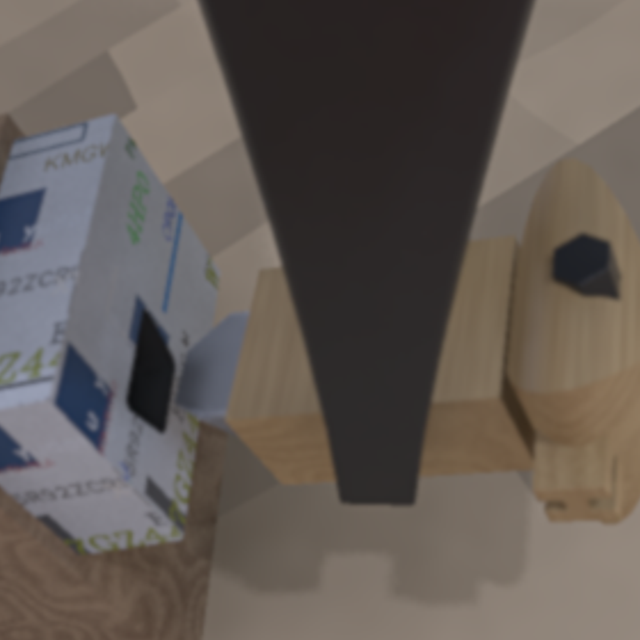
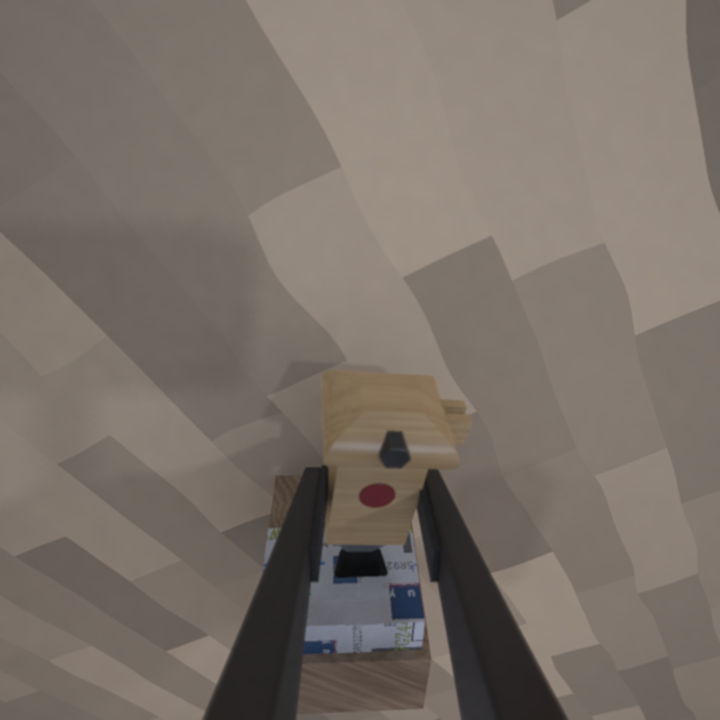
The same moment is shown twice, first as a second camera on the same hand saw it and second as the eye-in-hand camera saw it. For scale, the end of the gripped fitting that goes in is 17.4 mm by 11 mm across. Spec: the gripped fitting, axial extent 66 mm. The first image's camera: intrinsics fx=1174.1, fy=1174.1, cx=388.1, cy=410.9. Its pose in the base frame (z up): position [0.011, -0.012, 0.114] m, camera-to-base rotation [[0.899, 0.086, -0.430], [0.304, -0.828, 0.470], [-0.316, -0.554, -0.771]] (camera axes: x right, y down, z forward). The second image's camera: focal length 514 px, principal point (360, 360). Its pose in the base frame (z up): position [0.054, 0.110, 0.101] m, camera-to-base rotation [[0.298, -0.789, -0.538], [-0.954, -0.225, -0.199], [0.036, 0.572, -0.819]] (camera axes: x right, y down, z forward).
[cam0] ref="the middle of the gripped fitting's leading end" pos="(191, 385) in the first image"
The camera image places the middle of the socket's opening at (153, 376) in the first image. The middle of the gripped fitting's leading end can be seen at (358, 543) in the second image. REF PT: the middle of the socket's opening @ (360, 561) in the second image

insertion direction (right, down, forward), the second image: [0.00, 0.82, 0.57]

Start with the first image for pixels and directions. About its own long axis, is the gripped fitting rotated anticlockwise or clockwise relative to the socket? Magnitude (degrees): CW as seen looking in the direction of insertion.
anticlockwise, 2°

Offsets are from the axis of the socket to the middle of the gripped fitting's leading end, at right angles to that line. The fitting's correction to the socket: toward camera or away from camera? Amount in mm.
Toward camera, 3.7 mm.
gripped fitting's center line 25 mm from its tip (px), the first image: (349, 370)

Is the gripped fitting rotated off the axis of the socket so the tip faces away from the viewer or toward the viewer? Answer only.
away

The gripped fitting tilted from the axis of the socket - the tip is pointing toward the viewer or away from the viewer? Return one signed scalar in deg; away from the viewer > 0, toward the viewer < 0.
6
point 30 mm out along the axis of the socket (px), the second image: (360, 502)

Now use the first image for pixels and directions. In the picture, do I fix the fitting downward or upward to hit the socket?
Fix it upward in the picture.

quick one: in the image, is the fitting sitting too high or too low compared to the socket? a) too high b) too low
b

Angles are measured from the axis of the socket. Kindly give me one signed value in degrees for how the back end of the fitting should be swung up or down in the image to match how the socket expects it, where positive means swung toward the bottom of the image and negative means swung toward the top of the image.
-4°

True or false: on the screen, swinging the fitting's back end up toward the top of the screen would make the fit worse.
False
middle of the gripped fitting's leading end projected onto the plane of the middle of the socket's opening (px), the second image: (358, 550)
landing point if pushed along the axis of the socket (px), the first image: (167, 390)
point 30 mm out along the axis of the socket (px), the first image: (351, 338)
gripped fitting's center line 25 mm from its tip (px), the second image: (368, 496)
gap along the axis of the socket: 3.7 mm

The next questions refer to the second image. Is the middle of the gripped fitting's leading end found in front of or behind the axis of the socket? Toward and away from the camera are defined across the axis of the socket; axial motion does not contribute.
behind

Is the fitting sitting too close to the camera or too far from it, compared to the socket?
Too far
